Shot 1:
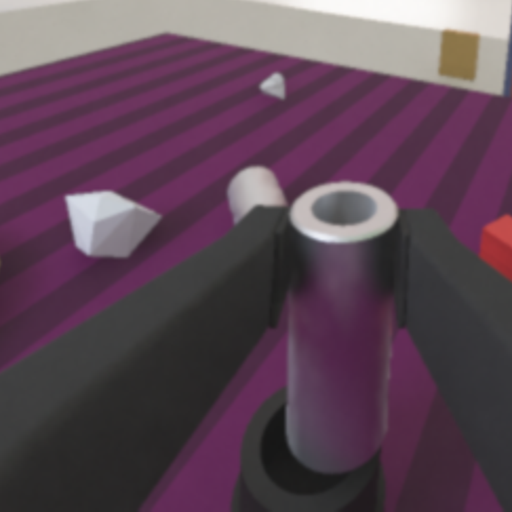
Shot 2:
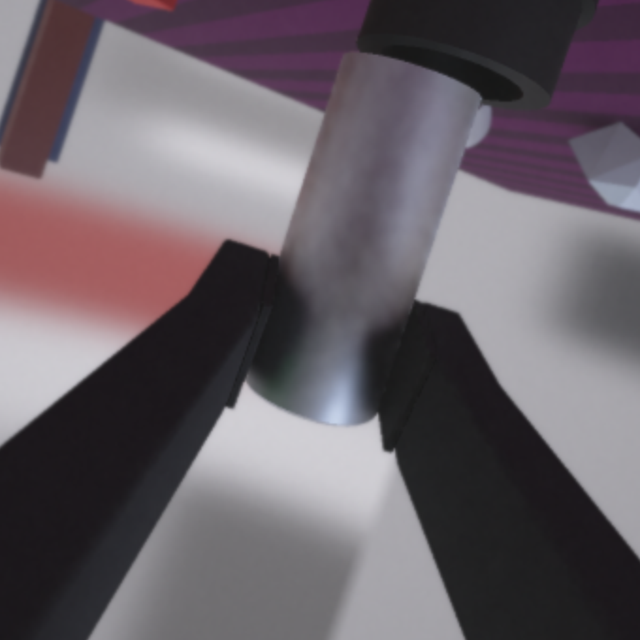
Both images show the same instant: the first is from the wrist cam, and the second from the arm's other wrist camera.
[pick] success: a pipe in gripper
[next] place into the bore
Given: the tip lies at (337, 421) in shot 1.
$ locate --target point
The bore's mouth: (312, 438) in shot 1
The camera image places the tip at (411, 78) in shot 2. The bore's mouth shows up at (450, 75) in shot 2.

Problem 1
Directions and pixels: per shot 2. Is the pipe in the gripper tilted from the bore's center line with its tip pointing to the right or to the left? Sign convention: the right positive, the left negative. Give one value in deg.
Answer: -1
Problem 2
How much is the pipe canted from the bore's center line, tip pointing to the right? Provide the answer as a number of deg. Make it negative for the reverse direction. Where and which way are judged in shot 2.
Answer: -1
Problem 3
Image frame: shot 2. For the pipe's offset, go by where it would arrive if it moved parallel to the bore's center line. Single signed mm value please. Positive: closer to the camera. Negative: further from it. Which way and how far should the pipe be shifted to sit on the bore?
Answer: 0.9
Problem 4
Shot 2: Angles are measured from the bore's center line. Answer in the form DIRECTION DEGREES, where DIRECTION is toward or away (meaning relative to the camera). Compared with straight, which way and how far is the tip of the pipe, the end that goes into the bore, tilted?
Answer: toward 2
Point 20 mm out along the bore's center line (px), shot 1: (316, 369)
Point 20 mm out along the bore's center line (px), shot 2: (412, 187)
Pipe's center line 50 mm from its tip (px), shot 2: (322, 352)
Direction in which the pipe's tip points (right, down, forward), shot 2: [0.31, -0.95, -0.06]
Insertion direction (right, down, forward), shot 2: [0.32, -0.95, -0.02]
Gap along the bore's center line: 2.4 mm
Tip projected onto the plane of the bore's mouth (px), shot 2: (416, 65)
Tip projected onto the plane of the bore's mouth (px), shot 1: (337, 429)
